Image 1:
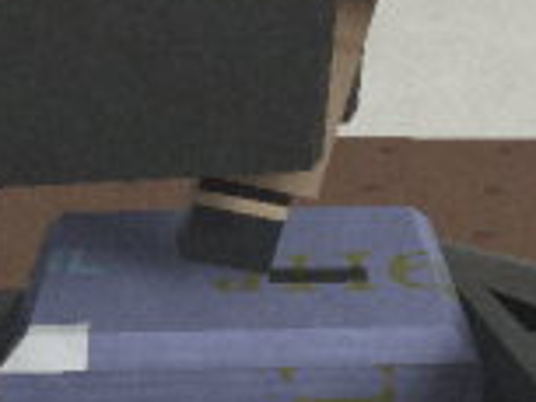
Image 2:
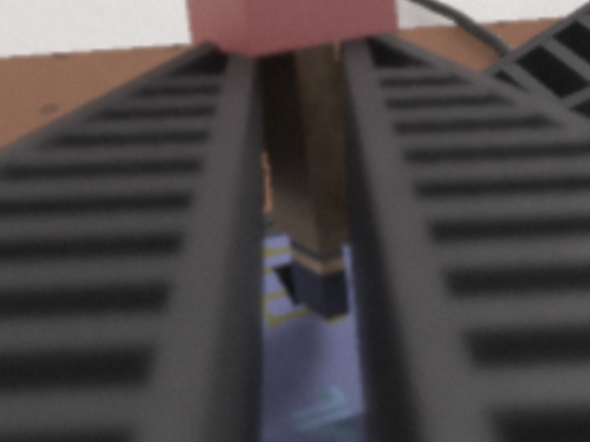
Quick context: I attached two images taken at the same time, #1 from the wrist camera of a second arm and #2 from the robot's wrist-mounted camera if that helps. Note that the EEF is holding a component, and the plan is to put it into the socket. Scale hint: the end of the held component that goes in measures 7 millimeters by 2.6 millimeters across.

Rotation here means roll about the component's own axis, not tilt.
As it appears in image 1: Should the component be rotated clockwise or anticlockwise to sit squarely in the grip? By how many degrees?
clockwise, 24 degrees
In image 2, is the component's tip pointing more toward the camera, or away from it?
away
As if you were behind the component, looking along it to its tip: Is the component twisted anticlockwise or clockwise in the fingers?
anticlockwise
